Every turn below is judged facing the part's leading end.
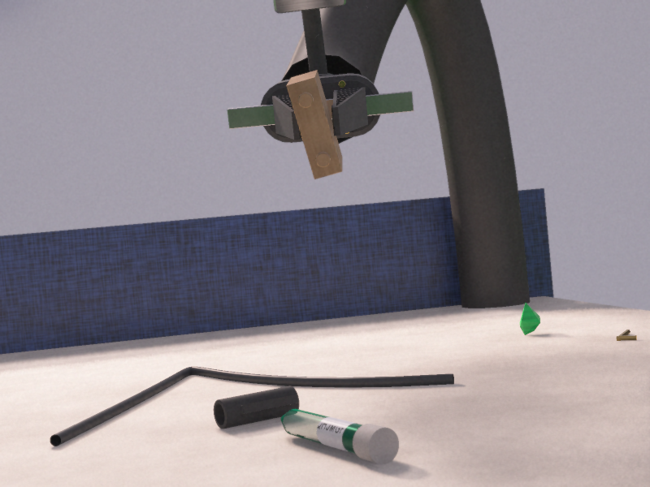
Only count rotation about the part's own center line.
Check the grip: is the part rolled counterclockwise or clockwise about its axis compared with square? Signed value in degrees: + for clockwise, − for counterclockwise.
-10.6

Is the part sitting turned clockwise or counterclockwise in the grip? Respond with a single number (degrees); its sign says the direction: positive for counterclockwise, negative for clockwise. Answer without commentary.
10.6

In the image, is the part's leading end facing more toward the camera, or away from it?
Toward
